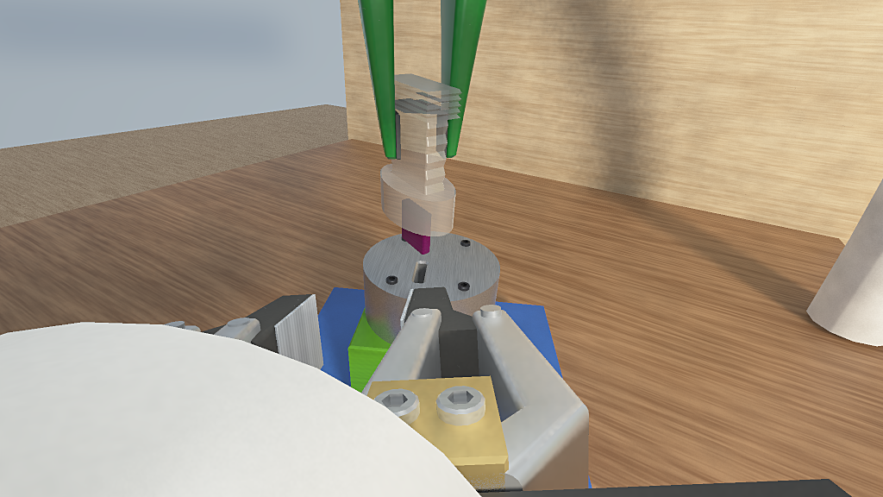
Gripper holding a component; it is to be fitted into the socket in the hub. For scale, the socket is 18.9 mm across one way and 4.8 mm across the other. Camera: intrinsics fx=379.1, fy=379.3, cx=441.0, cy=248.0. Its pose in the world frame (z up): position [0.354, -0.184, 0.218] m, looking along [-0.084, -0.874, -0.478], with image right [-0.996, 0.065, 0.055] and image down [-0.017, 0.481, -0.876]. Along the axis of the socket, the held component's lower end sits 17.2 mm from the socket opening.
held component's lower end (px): (415, 244)
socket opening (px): (420, 271)
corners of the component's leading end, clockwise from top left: (401, 237), (408, 235), (429, 252), (422, 255)
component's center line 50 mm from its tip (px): (417, 138)
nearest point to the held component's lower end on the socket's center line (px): (421, 240)
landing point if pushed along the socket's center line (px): (414, 275)

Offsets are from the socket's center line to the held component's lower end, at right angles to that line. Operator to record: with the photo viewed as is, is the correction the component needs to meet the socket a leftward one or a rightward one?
Rightward

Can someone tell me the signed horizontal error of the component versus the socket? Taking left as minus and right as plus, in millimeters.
-2.9 mm

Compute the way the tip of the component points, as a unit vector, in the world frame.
[-0.01, -0.09, -1.00]

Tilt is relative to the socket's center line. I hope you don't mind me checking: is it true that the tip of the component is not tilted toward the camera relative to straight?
Yes

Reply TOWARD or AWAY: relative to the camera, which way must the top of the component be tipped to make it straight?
AWAY

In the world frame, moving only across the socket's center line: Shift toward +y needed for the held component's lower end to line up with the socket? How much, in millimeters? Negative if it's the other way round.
-4.0

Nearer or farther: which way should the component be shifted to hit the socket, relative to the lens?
Farther

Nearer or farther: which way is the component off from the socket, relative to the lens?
Nearer

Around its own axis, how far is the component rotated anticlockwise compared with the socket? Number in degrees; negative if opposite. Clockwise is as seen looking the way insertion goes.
41

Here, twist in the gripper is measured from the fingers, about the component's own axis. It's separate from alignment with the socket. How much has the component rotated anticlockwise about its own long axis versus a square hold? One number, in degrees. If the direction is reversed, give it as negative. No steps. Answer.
25

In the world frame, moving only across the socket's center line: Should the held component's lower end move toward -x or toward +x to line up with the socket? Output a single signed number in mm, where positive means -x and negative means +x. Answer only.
3.0

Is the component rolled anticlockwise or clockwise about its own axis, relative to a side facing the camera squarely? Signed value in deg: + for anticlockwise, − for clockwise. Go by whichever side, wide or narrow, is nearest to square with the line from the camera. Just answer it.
34

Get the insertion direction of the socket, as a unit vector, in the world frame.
[0.00, 0.00, -1.00]

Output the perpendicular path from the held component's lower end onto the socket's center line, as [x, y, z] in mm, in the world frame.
[-3.0, -4.0, 0.0]
